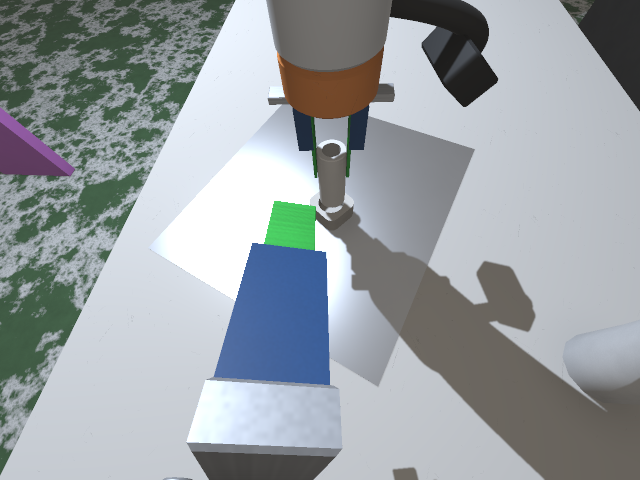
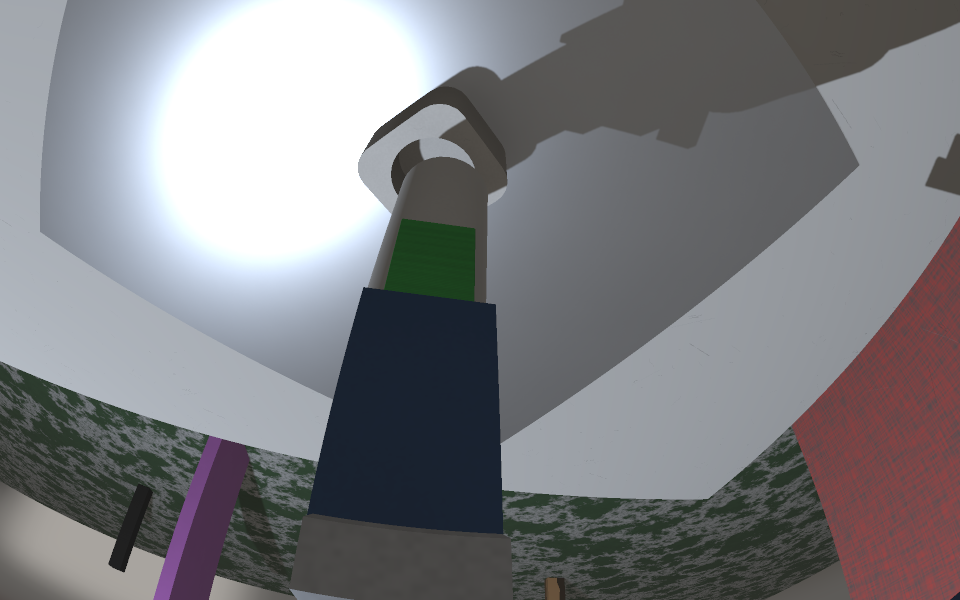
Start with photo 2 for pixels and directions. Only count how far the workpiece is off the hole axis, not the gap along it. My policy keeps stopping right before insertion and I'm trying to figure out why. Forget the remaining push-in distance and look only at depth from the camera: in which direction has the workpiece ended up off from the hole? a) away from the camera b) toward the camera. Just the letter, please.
b
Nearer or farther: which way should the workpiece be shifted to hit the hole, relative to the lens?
Farther
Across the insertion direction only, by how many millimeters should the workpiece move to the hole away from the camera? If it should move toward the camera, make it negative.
+2.1 mm
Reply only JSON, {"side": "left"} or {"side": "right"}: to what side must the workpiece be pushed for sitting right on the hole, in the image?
{"side": "left"}
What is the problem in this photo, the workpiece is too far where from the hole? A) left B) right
B
